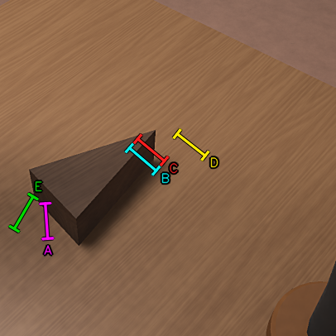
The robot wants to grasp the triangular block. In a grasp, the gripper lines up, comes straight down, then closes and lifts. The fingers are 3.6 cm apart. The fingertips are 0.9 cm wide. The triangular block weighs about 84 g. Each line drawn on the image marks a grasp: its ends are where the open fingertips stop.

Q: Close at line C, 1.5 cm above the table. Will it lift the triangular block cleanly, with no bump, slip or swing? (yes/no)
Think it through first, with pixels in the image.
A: Open fingertips: (137, 138) and (164, 161)
Way in: clear.
The fingers overlap it by 2.4 cm from their tips.
Width at the pads: 0.4 cm
Once gripped, the pads press on it about 15° from head-on.
Weight: about 84 g
Center of mass: (89, 185), 7.0 cm horizontally from the middle of where it's gripped
The pads can hold that.
Answer: yes
